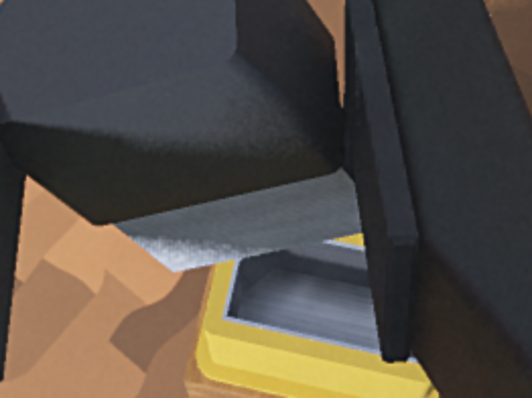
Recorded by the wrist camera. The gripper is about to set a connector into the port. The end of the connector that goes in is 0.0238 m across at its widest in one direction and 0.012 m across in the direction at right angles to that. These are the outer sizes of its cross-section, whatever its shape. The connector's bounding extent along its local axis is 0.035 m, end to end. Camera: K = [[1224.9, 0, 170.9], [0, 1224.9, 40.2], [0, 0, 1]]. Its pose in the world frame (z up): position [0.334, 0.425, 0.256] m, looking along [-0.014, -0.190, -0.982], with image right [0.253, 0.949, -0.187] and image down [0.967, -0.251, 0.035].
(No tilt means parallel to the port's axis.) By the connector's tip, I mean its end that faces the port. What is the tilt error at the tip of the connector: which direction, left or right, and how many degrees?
Right, 23°
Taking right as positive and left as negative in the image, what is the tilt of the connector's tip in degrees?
23°
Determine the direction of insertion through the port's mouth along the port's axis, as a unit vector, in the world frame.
[0.45, -0.21, -0.87]
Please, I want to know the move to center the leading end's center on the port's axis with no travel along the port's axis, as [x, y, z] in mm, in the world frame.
[2.0, 6.3, -0.5]
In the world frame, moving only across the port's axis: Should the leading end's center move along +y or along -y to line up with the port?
+y
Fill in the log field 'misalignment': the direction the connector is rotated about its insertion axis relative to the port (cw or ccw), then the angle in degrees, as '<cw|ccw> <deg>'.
ccw 16
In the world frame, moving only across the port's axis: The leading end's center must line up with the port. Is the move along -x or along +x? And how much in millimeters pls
+x, 2 mm
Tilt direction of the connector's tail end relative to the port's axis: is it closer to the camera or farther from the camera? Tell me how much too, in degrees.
farther, 3°
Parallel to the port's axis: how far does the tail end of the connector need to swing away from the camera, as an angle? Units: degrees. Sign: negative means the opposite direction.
-3
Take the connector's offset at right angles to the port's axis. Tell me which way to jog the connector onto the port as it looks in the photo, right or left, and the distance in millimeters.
Right, 7 millimeters
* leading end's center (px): (276, 197)
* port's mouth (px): (329, 290)
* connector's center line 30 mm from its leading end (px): (139, 58)
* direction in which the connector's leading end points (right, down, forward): [0.45, 0.49, 0.74]
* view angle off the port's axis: 16°
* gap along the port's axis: 33 mm
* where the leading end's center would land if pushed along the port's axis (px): (277, 286)
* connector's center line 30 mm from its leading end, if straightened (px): (275, 71)
